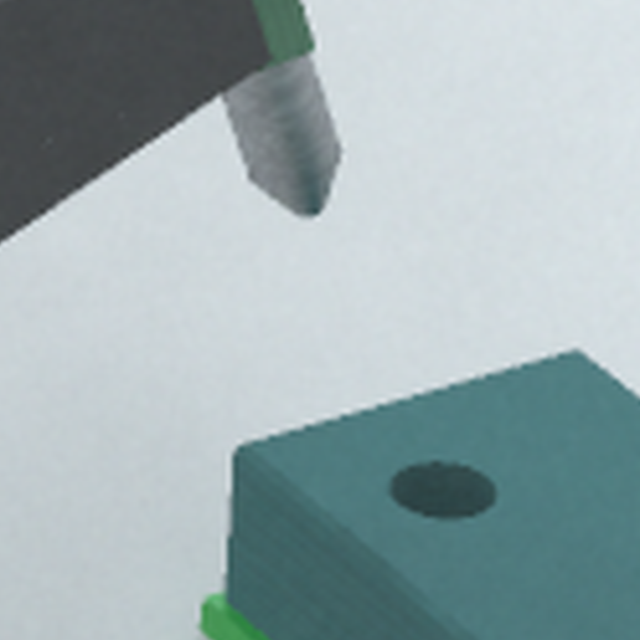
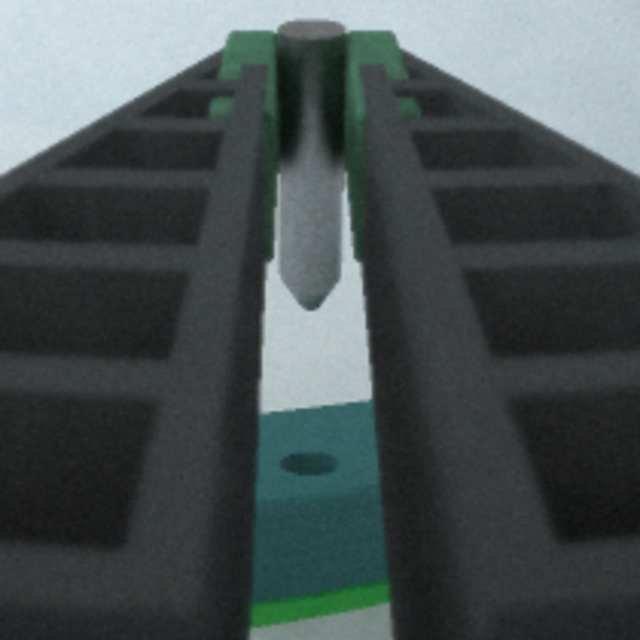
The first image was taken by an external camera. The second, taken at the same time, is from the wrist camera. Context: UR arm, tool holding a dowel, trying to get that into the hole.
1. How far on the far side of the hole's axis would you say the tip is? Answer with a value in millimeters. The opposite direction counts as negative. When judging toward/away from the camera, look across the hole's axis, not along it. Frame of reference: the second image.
-15.8

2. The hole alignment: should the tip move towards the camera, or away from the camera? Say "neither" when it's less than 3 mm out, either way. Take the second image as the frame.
away

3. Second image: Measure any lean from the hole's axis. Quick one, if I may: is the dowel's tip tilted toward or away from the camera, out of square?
Away

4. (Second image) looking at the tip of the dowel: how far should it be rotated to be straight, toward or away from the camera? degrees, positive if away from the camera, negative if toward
-19.4°

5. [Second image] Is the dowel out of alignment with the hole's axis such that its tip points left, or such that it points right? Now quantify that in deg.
left, 0.2°
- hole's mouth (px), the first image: (443, 490)
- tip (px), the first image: (310, 209)
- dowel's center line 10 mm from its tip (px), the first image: (282, 126)
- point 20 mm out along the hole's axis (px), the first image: (457, 319)
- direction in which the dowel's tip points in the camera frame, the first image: [0.24, 0.74, 0.63]
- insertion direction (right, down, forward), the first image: [-0.08, 0.81, 0.58]
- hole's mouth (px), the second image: (310, 463)
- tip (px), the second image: (310, 305)
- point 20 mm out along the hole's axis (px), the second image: (310, 358)
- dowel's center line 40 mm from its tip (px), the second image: (311, 61)
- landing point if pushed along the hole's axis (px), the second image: (309, 499)
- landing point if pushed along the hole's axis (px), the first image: (289, 500)
